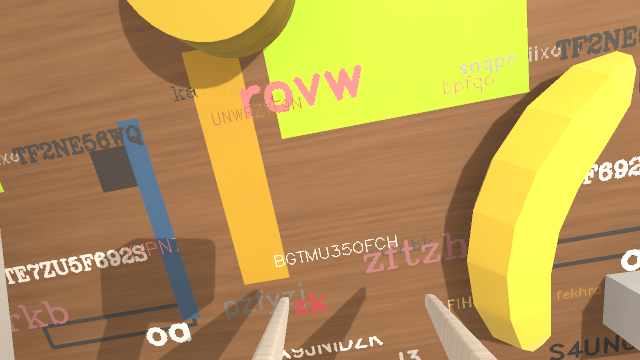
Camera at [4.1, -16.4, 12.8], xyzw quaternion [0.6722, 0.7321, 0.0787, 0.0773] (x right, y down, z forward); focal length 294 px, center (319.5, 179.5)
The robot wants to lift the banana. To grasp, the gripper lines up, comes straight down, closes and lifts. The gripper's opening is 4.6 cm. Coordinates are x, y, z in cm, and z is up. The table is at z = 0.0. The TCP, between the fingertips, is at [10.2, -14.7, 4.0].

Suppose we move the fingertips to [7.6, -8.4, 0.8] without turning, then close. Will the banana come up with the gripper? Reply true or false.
true
